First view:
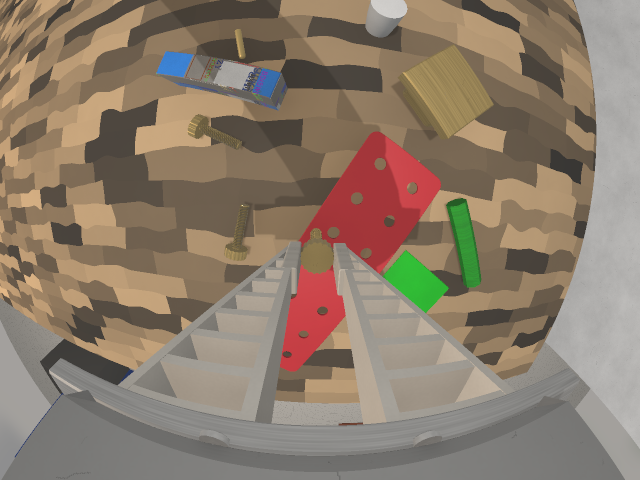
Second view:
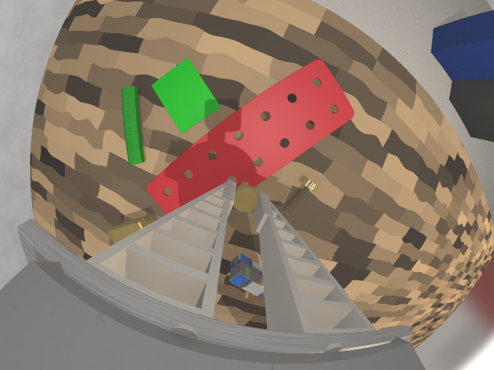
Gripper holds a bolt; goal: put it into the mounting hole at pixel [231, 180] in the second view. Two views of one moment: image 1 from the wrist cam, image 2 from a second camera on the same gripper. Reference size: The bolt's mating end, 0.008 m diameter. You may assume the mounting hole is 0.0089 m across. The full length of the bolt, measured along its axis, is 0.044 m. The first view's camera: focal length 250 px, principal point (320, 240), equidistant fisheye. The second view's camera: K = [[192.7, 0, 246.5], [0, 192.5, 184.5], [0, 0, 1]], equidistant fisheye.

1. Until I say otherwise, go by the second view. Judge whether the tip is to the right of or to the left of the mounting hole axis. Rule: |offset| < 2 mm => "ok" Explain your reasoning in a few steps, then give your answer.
Tip at (244, 185), mounting hole at (231, 180)
Gap along the axis ≈ 0.3 mm
Pushed straight in, it lands at (244, 185)
Its miss has a component of 13.1 px right
Scale that way ≈ 1.07 px/mm
Offset = 13.1 / 1.07 = 12.2 mm
=> right
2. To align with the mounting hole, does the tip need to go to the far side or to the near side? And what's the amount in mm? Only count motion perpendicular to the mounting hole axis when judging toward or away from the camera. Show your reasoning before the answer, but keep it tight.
The second view: tip at (244, 185), mounting hole at (231, 180)
The first view: tip at (316, 233), mounting hole at (333, 232)
Let g be the gap along the axis, d the offset away from the second view's camera, and s the offset to the right in the second view
s ≈ 12.2 mm
In the second view it looks 1.5 mm out along the axis: 0.28 g + 0.95 d - 0.12 s = 1.5
In the first view it looks -2.8 mm out along the axis: 0.28 g - 0.96 d = -2.8
Solving: g = 0.3 mm, d = 3.0 mm
=> 3.0 mm to the near side
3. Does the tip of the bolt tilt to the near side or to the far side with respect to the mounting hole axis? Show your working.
If it were straight, the bolt would be seen about 17° from end-on
It's seen about 14° from end-on
Its back end leans 17 - 14 = 3° to the near side, so its tip points to the far side
=> far side
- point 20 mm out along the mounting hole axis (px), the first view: (335, 241)
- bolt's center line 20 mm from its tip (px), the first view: (316, 243)
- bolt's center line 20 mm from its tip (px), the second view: (244, 190)
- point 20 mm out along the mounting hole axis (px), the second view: (230, 187)
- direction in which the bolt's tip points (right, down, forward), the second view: [-0.02, -0.24, 0.97]
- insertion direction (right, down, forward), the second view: [-0.01, -0.29, 0.96]
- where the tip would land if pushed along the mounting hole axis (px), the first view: (316, 233)
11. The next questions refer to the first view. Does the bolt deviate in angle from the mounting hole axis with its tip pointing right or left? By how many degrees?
1 deg left
